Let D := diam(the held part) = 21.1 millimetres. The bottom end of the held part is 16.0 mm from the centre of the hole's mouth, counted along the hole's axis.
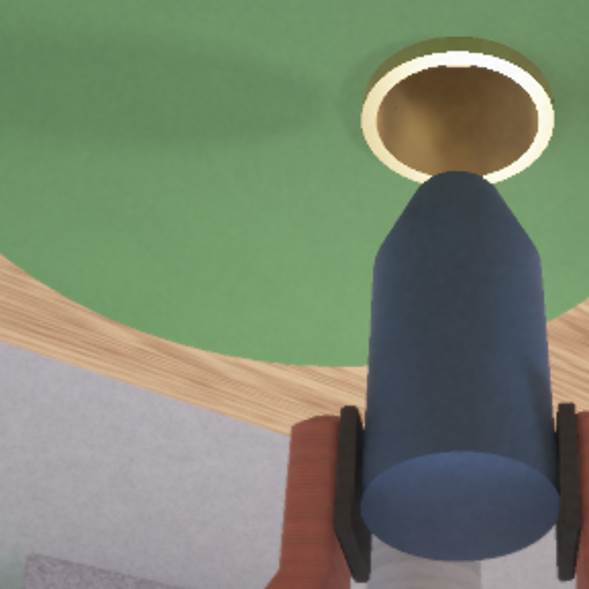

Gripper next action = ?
Tilt the held part's rear end 10 deg to the far side, pivoting on its tip. Shift the held part 2.0 mm to the far side. Then slide it straight in.

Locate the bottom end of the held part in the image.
[456, 206]

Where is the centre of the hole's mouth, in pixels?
[457, 125]

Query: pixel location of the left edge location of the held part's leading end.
[412, 206]

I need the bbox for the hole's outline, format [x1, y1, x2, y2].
[376, 63, 538, 178]

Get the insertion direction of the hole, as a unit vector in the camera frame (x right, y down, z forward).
[0.01, -0.88, 0.47]

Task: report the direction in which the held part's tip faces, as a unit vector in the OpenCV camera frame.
[0.00, -0.79, 0.62]

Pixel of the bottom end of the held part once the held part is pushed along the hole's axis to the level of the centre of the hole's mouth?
[457, 114]

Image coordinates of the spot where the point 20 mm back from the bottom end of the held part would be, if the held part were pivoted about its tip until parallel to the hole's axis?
[455, 334]

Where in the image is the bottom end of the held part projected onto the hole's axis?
[456, 215]

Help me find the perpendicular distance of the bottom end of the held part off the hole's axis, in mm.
2.0 mm

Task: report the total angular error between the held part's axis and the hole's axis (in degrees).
10 deg
